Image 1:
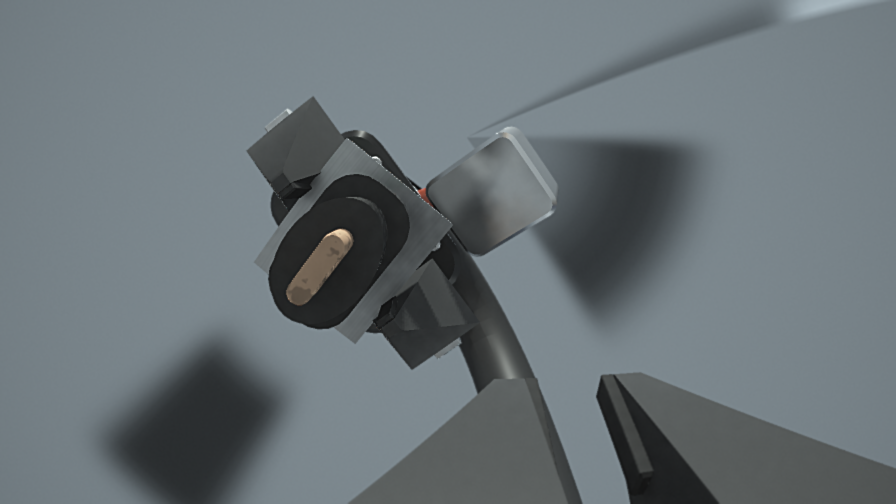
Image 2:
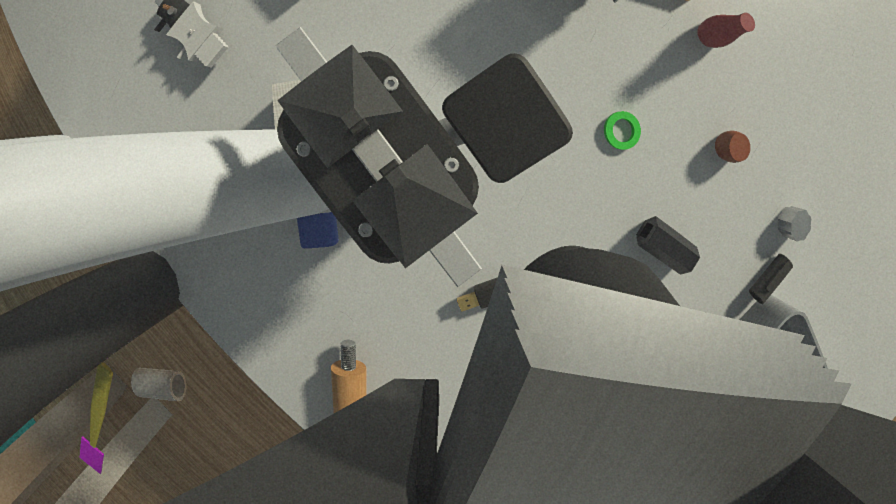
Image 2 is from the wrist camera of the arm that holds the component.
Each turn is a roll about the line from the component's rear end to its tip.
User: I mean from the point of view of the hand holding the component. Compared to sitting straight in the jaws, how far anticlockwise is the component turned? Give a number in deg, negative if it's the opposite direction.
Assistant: -14
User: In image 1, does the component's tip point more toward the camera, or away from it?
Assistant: Toward
